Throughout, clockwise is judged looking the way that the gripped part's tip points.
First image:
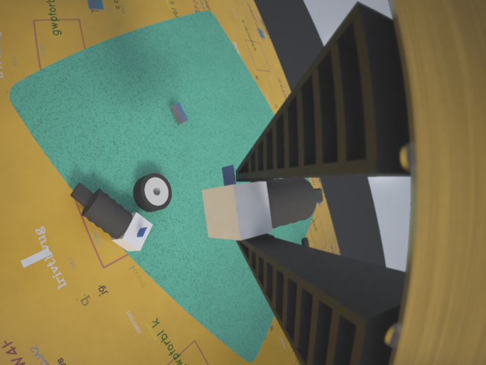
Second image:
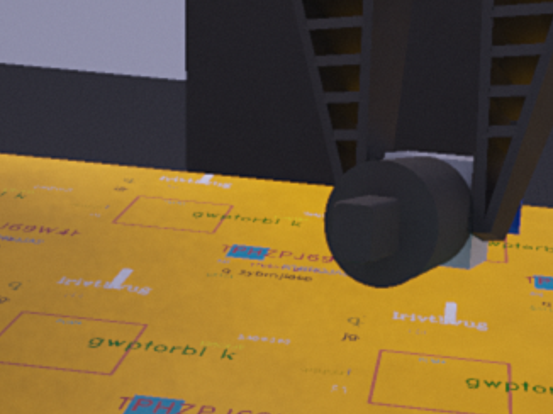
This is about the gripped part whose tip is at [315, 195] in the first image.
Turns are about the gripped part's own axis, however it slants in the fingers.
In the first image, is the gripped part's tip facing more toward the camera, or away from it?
away
